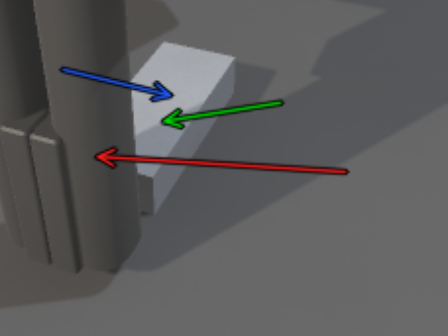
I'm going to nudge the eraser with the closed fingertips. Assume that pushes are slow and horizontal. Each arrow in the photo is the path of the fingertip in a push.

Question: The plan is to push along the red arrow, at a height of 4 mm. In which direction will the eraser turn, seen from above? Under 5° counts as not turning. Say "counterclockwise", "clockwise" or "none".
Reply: clockwise
